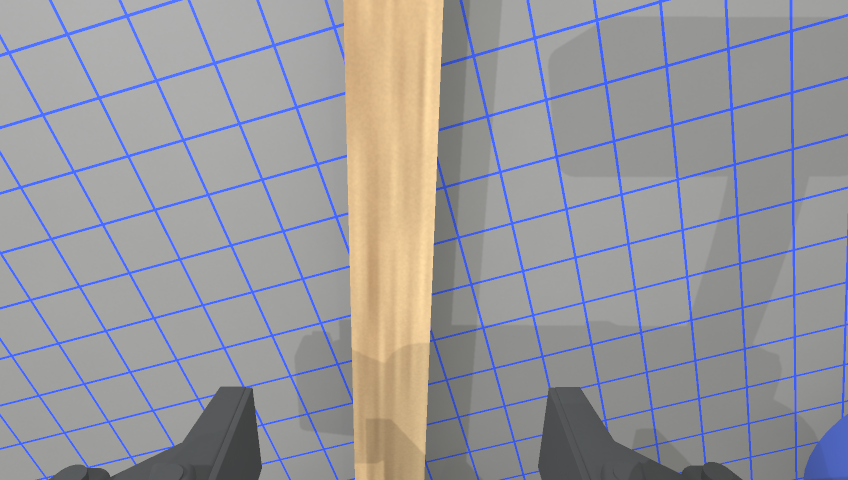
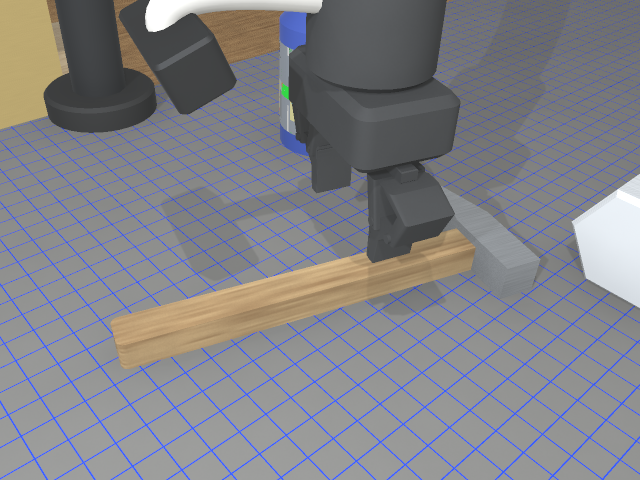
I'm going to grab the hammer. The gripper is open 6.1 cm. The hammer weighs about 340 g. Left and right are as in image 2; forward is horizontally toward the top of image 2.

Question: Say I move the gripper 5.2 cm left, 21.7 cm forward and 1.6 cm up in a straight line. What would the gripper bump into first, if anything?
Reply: The bottle
